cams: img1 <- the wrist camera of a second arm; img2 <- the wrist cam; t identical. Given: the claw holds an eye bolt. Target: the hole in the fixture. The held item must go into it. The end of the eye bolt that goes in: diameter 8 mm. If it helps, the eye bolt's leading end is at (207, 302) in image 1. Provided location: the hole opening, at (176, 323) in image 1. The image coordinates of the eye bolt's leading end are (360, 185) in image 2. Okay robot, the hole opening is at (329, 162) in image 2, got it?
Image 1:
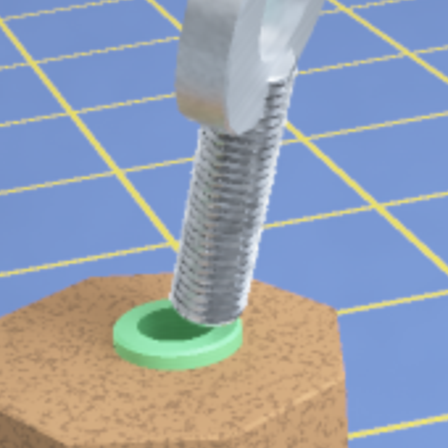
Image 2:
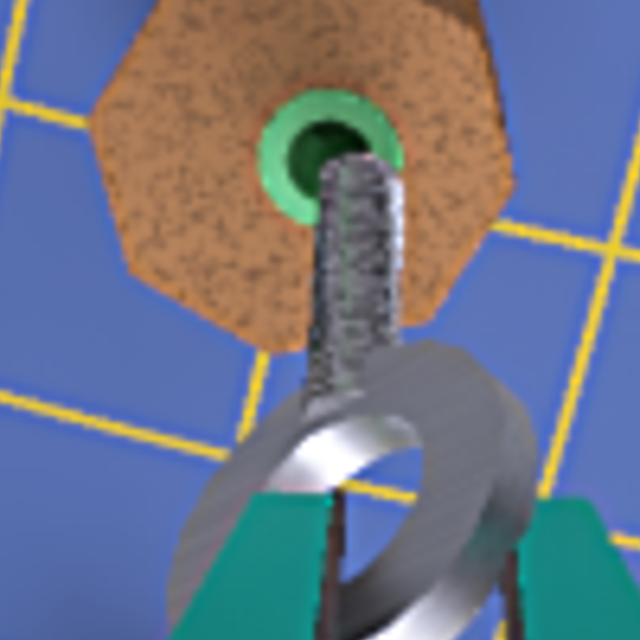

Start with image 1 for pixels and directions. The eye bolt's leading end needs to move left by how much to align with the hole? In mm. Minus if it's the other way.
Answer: 3.4
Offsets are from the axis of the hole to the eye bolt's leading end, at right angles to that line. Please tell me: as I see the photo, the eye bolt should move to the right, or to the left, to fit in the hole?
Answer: To the left
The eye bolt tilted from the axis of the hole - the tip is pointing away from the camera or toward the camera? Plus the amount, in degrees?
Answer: away, 19 degrees
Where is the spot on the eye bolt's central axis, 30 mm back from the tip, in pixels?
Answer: (252, 75)
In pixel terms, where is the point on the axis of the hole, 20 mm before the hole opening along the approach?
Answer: (162, 147)
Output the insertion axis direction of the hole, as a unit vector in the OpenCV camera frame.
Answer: [0.13, 0.92, 0.37]
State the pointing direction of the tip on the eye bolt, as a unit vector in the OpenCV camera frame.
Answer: [-0.03, 0.75, 0.67]
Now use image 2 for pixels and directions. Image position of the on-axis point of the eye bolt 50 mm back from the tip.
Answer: (345, 594)
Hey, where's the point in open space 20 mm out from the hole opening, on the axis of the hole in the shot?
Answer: (316, 222)
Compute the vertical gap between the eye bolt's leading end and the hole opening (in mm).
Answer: 2.3 mm
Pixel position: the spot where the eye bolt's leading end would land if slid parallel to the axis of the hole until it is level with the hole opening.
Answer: (361, 178)
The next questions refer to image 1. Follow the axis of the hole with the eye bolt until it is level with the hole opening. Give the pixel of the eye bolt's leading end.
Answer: (208, 321)
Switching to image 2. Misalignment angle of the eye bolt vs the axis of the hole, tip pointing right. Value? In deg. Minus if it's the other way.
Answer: -4
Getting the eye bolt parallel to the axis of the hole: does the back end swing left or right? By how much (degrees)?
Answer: left, 4 degrees
